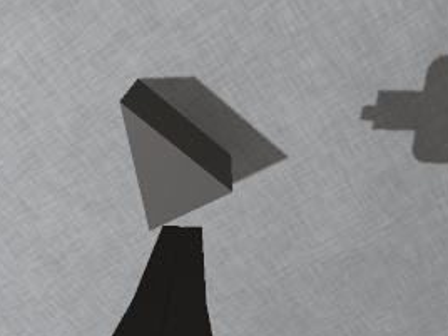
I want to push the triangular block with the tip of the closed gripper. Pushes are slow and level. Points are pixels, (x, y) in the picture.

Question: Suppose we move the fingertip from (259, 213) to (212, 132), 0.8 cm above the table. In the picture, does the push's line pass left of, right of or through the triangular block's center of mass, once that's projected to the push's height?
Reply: Right of it

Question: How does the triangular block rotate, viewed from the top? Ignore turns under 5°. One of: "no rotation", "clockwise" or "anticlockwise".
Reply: anticlockwise
